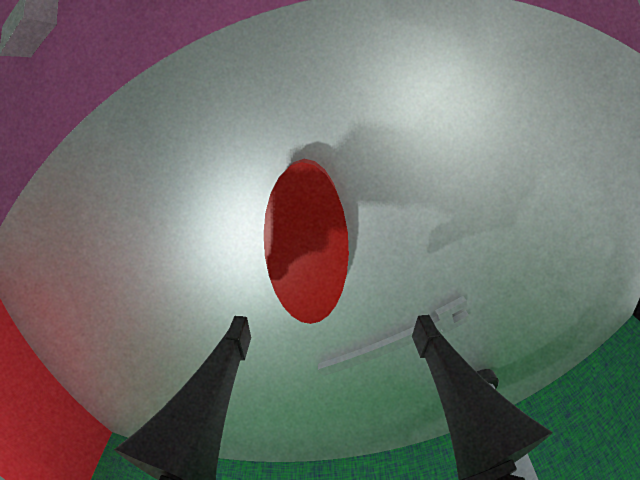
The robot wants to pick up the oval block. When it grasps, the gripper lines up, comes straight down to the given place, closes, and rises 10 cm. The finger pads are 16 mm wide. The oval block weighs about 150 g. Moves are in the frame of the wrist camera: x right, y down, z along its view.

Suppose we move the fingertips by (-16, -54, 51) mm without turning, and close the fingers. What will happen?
It's held firmly, and lifts cleanly.

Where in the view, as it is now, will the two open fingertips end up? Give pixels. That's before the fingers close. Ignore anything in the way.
(245, 238) and (374, 240)

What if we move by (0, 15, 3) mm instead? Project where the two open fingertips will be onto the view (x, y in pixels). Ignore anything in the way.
(252, 347) and (410, 346)
